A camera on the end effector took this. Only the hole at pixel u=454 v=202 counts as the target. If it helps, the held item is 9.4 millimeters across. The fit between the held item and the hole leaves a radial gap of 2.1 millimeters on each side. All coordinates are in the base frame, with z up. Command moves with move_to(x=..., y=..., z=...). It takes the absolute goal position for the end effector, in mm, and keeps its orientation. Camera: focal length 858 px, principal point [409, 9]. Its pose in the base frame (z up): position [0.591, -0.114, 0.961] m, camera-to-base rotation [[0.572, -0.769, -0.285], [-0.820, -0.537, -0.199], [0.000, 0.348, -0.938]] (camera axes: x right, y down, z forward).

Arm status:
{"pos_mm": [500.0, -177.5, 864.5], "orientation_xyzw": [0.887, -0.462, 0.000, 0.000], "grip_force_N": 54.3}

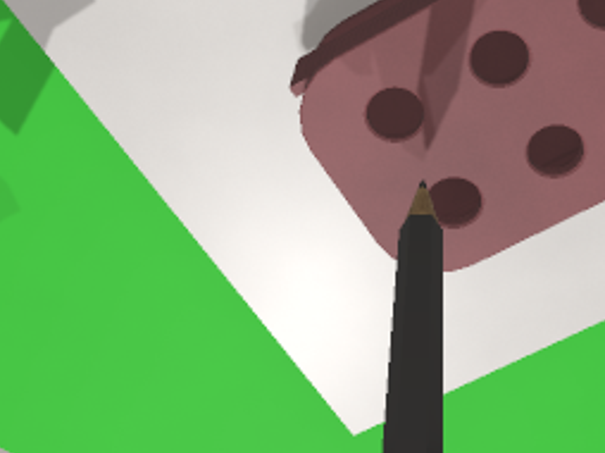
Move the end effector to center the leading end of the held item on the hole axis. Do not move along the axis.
move_to(x=496.4, y=-189.4, z=864.5)
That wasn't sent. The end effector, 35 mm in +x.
move_to(x=535.0, y=-177.5, z=864.5)
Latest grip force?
54.3 N
